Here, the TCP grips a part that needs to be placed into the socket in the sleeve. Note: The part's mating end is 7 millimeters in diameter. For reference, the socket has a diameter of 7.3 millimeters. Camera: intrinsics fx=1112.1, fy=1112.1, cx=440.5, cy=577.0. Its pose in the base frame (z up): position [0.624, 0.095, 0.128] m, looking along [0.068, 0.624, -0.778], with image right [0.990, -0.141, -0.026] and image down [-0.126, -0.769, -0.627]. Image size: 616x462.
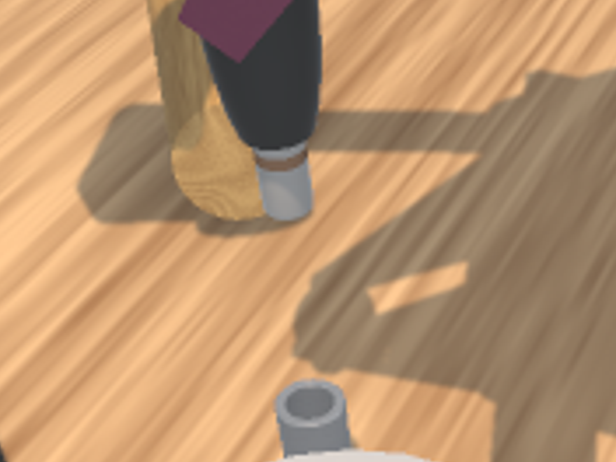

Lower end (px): x=288, y=205
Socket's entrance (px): x=309, y=400
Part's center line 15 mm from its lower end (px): x=271, y=100
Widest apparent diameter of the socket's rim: 49 px
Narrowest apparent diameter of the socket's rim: 33 px
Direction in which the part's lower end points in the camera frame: [0.03, 0.61, 0.79]
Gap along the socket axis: 25.4 mm
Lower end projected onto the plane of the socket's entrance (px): x=310, y=352
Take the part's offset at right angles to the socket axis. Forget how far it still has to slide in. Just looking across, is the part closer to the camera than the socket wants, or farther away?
farther away
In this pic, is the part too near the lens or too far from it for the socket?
Too far
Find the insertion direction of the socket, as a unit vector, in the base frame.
[0.00, 0.00, -1.00]
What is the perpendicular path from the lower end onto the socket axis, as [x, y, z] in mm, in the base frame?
[-0.9, -11.0, 0.0]
